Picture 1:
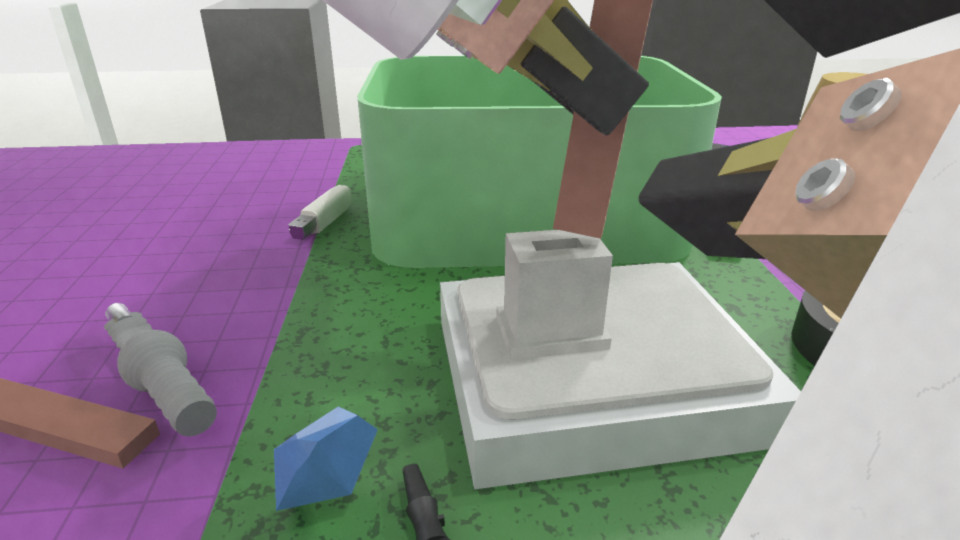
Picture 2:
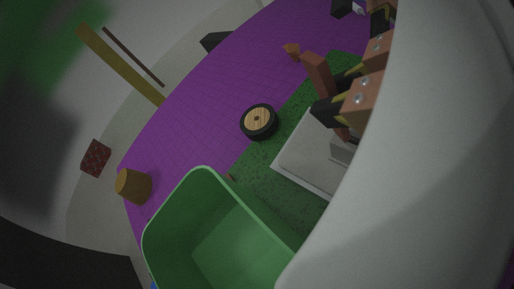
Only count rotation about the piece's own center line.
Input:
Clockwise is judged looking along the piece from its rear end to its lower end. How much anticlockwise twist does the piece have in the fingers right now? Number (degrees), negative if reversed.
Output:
-26

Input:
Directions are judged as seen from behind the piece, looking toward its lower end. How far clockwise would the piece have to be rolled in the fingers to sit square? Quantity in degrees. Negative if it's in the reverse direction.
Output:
-26

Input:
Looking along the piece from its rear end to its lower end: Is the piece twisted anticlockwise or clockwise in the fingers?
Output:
Clockwise

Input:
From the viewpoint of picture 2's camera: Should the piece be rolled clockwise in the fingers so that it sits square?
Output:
No
